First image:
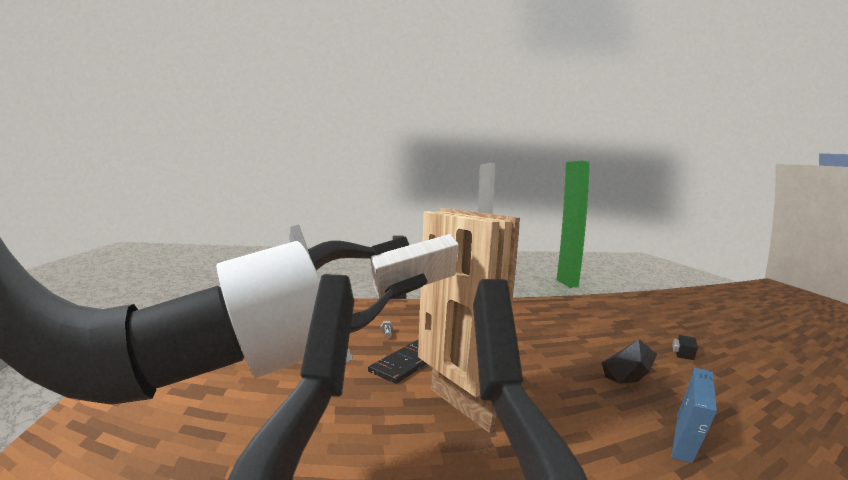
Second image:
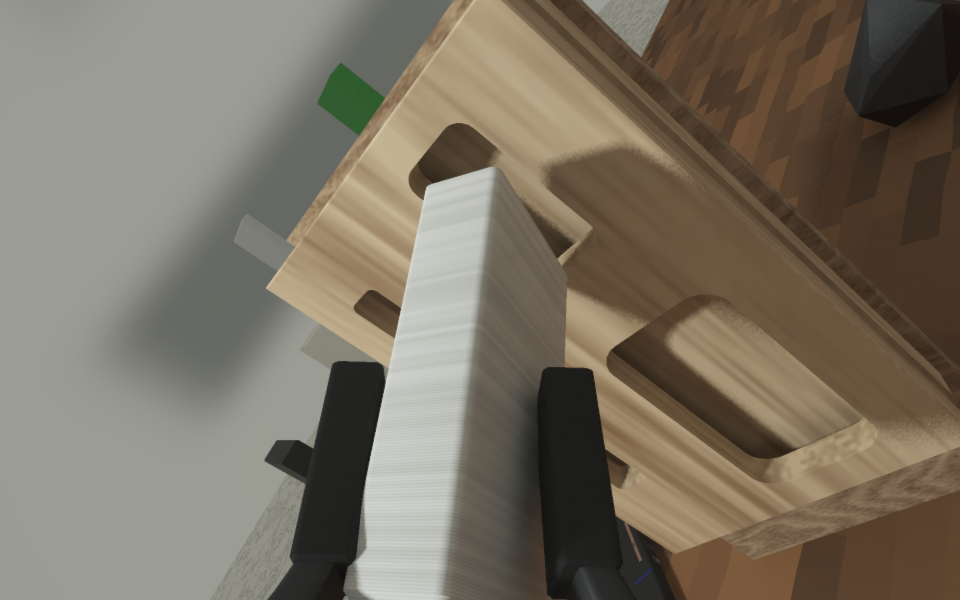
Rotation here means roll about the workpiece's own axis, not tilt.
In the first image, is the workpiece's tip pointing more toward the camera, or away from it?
Away

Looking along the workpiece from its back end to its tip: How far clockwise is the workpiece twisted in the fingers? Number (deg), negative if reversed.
-29

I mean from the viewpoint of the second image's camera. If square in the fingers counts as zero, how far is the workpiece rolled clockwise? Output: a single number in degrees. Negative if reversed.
-29
